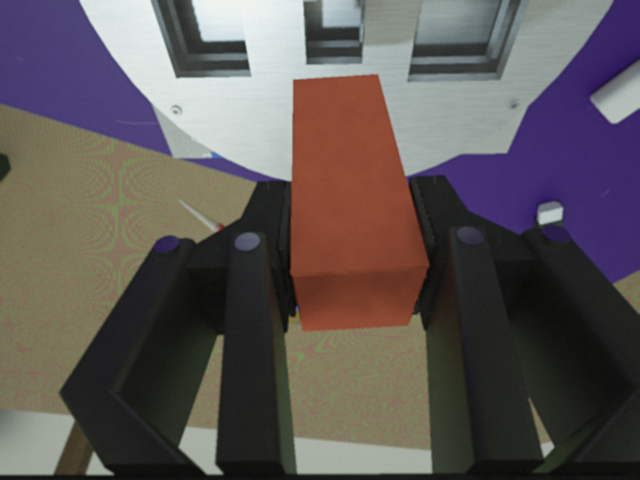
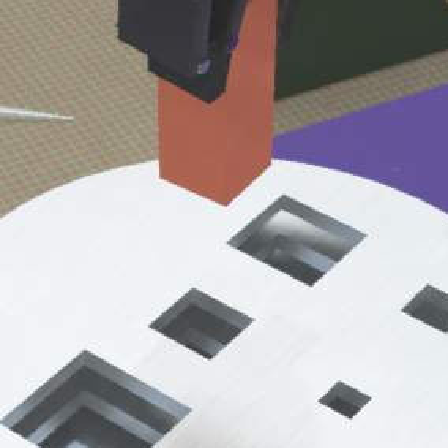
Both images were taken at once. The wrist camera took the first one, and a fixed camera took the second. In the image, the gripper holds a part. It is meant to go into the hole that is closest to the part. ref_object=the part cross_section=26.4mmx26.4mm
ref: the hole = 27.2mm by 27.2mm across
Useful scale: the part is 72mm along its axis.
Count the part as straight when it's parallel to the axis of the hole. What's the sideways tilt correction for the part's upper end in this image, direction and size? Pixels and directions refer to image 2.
Right, 3°

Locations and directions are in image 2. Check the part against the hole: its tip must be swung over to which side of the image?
Left

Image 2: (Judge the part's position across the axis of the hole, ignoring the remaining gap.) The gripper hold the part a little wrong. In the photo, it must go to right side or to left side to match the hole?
Left side
